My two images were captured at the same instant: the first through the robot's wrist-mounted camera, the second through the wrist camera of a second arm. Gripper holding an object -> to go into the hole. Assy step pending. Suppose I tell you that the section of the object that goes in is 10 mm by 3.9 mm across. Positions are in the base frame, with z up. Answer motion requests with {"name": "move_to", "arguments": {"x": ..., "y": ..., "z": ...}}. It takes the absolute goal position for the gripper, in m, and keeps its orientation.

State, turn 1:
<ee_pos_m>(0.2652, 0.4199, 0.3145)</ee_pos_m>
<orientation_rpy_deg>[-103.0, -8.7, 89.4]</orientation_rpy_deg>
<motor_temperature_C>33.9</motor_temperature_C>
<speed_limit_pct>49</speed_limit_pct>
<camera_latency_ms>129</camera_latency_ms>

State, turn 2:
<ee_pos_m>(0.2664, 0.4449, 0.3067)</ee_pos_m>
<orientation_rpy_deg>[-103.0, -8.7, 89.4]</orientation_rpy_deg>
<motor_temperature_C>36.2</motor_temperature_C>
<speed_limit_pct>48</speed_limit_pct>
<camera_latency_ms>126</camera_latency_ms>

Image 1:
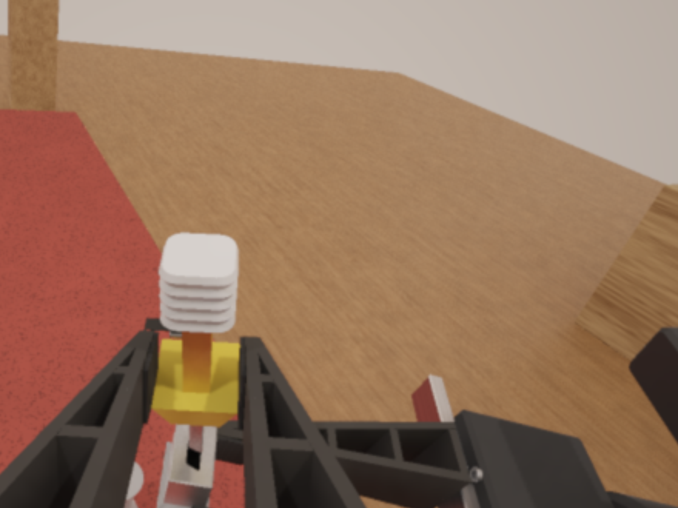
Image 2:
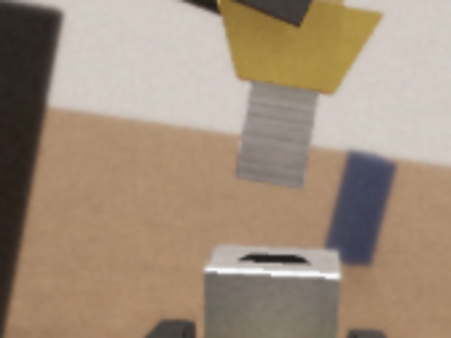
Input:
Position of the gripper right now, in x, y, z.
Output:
(0.2664, 0.4449, 0.3067)
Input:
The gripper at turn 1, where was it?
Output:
(0.2652, 0.4199, 0.3145)
